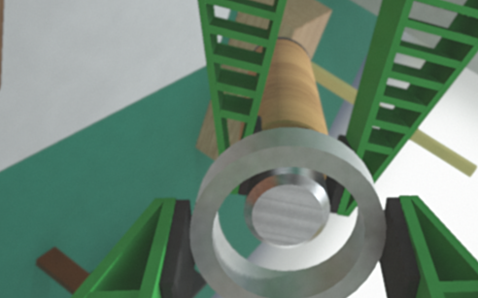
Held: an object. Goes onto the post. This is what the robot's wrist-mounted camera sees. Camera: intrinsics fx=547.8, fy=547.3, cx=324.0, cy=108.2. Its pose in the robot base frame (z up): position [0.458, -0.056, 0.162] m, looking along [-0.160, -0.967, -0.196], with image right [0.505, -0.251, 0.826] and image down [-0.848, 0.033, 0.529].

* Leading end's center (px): [288, 211]
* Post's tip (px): [287, 216]
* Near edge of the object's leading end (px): [283, 127]
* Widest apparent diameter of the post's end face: 71 px
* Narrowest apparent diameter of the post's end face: 61 px
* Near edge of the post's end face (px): [285, 184]
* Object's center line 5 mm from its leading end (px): [288, 225]
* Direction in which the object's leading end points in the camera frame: [-0.09, -0.32, 0.94]
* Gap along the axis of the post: 30 mm
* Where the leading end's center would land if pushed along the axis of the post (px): [284, 141]
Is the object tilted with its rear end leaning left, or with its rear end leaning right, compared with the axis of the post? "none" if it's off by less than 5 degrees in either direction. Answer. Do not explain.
none
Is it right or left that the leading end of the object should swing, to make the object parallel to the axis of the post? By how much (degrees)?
0 degrees
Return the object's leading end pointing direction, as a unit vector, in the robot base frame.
[0.07, -0.90, -0.42]
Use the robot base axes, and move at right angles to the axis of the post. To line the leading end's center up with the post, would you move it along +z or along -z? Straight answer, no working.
+z
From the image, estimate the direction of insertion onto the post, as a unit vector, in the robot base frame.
[0.10, -0.89, -0.44]
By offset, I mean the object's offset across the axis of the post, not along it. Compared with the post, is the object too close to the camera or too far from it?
Too close
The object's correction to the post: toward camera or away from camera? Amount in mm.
Away from camera, 20 mm.
